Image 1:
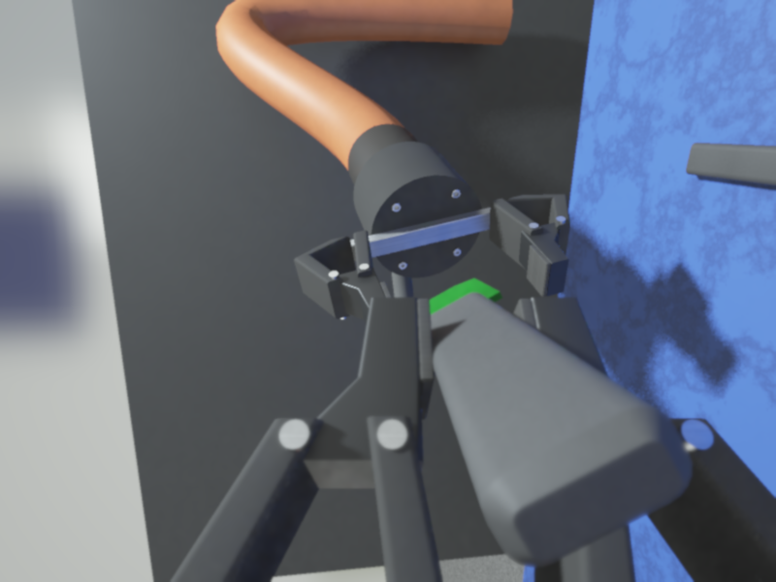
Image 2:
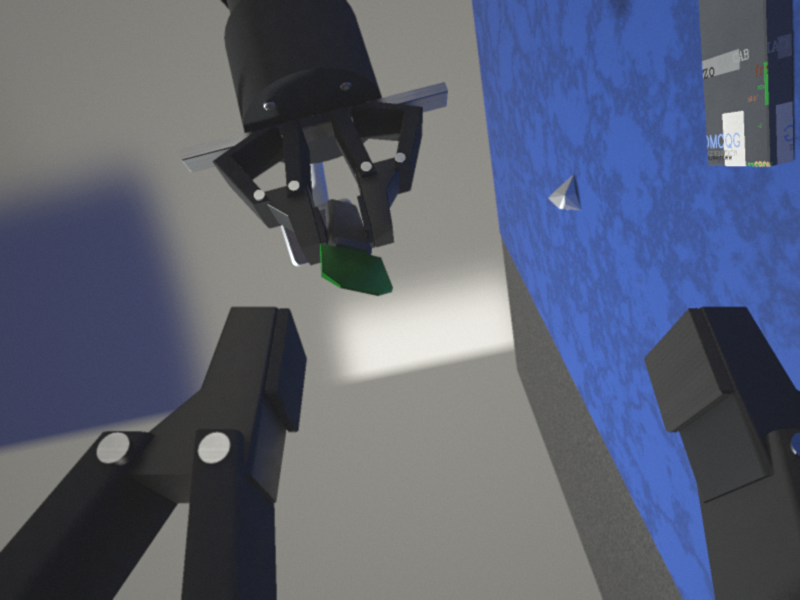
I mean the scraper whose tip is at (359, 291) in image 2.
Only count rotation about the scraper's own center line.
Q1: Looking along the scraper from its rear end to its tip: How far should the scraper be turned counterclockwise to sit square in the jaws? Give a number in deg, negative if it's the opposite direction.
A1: -30
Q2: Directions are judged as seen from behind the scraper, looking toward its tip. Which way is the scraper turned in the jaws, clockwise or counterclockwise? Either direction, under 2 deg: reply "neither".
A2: counterclockwise
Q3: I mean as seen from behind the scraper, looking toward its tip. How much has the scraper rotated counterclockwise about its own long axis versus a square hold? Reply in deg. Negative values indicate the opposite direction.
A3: 30
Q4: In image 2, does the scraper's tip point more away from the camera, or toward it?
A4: toward
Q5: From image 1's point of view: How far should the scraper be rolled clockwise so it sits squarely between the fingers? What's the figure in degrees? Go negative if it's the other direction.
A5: 30
